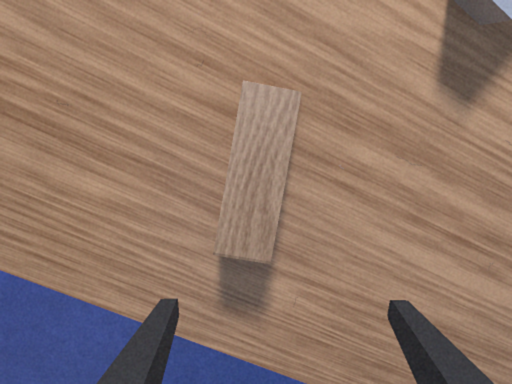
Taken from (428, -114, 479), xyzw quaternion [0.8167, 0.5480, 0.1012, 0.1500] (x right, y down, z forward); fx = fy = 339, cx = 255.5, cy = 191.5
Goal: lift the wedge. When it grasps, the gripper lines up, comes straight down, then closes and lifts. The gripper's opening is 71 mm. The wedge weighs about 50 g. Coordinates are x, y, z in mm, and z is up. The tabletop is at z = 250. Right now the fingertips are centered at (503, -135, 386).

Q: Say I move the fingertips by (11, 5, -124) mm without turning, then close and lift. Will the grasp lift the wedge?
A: No

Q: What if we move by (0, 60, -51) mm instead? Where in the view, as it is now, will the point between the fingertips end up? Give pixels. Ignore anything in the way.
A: (397, 190)

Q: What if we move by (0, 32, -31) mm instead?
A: (349, 232)

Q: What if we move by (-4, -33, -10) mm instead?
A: (195, 308)

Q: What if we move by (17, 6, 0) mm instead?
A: (317, 338)

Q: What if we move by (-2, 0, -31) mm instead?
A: (276, 255)
